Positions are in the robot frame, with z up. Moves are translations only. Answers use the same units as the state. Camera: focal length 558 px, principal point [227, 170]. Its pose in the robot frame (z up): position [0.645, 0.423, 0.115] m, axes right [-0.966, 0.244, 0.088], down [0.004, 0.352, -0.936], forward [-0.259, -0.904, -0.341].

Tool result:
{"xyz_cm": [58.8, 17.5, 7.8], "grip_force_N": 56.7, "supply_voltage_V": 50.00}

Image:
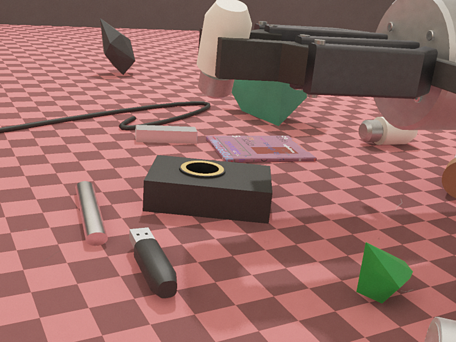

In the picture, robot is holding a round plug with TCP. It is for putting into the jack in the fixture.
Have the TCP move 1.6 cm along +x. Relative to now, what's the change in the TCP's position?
[1.6, 0.0, 0.0]
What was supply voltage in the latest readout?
50.00 V
